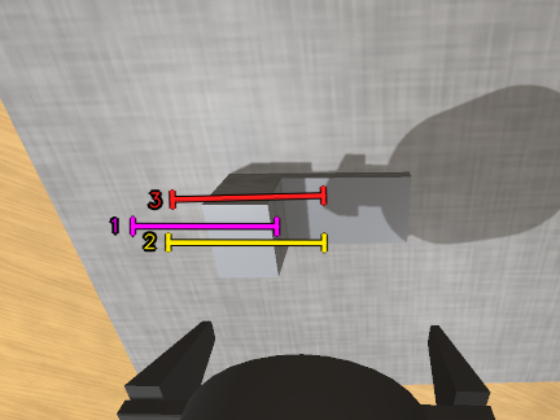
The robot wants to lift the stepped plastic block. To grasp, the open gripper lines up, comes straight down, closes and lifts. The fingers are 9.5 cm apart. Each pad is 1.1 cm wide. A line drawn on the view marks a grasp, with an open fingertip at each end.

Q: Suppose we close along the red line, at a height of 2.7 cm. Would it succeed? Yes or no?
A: Yes
